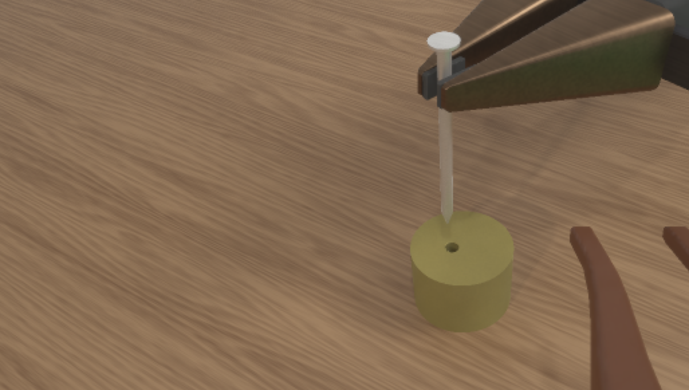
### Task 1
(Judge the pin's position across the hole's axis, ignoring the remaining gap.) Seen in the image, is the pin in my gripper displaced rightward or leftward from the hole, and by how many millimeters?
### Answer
Leftward, 1.5 mm

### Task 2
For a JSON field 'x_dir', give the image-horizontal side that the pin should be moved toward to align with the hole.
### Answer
right

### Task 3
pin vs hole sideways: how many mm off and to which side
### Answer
1.5 mm, left

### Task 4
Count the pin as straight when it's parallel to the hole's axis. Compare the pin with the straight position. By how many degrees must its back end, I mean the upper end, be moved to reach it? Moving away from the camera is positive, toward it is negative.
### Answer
+2°

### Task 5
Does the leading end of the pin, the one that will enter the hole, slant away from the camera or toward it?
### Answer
away

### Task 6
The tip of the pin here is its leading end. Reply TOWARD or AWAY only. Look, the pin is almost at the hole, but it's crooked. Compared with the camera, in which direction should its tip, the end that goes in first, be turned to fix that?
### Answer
TOWARD

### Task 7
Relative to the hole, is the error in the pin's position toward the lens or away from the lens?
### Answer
Away from the lens

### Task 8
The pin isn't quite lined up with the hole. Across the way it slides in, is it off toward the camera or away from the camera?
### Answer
away
